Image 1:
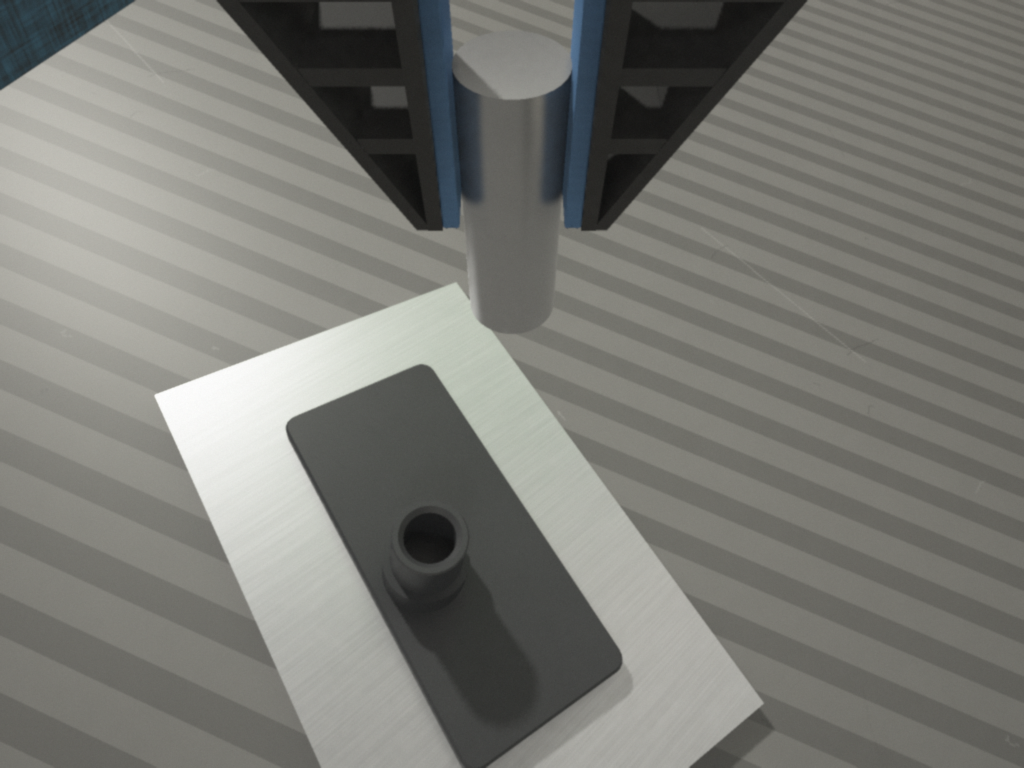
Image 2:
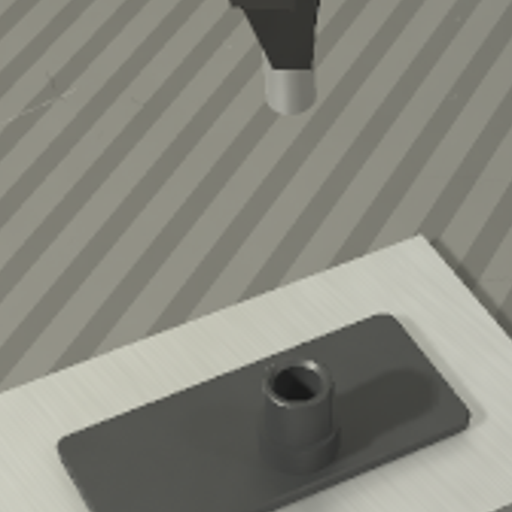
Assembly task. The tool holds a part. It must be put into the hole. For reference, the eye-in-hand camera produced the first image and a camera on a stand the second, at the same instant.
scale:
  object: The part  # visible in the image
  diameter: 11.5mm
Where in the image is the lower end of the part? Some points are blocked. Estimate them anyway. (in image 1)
(512, 301)
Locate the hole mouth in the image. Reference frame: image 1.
(430, 535)
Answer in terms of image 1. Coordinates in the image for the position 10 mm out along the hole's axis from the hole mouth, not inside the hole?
(433, 520)
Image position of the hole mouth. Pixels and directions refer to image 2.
(297, 380)
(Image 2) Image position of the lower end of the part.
(291, 96)
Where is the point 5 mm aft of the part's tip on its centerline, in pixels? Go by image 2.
(290, 80)
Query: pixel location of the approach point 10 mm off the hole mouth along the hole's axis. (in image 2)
(297, 355)
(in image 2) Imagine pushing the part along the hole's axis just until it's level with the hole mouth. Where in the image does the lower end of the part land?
(296, 365)
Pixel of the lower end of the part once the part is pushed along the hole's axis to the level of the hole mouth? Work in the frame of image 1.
(453, 534)
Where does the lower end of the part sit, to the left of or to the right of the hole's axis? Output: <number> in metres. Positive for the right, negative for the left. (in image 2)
-0.0001
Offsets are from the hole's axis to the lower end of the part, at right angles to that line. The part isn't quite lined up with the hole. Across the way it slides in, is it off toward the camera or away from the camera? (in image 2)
away
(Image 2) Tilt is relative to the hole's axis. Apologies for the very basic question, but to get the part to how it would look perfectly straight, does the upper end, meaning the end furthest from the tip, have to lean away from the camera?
Yes
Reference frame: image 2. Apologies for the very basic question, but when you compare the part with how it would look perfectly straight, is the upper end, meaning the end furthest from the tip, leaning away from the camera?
No
